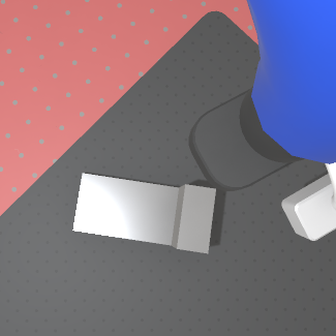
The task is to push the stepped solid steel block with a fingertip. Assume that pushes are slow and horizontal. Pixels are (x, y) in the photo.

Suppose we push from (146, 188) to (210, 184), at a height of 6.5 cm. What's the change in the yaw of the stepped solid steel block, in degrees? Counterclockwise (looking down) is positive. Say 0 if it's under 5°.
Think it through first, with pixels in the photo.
In the photo, it goes mostly right.
The center of mass is at (161, 214).
The push's line passes above the center of mass.
Pushing right, above the center of mass, turns it clockwise.
Answer: -23
